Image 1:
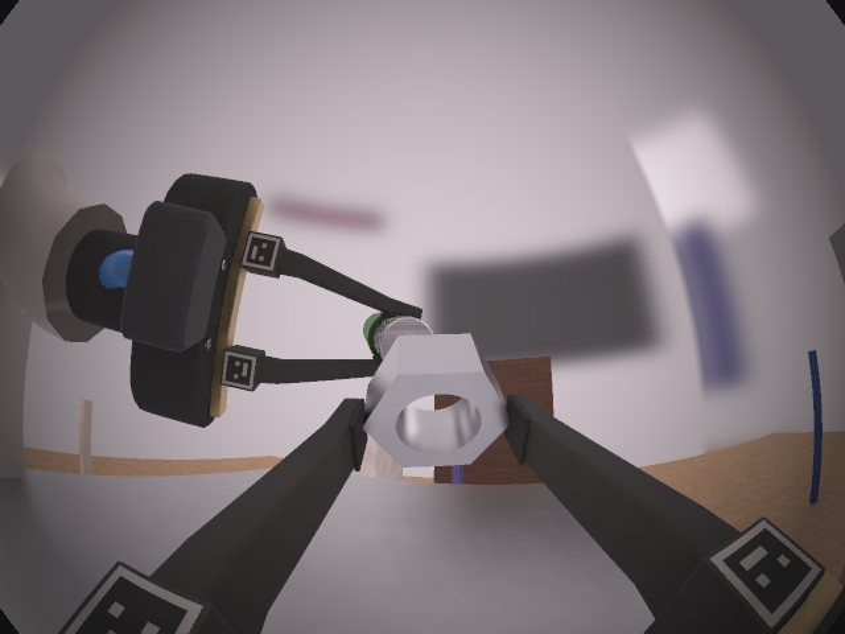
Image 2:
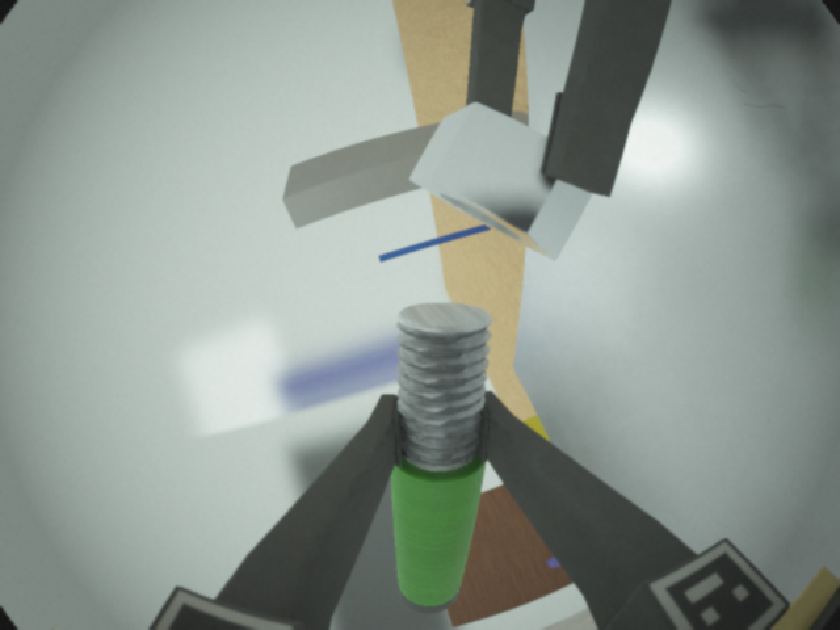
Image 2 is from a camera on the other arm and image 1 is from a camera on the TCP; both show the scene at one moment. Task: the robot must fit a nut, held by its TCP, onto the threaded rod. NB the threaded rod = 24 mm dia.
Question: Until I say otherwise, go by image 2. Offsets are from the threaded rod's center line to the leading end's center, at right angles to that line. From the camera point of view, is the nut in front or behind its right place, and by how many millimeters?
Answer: Behind, 8.0 mm
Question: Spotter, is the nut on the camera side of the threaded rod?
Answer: No
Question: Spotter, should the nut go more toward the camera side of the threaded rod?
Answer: Yes
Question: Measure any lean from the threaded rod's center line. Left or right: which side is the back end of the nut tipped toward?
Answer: Right
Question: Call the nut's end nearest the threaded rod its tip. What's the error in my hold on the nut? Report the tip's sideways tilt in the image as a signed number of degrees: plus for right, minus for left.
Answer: -27°
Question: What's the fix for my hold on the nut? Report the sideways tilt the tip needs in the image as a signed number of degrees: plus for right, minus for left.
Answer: 27°
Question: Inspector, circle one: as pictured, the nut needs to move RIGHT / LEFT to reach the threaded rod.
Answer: Left
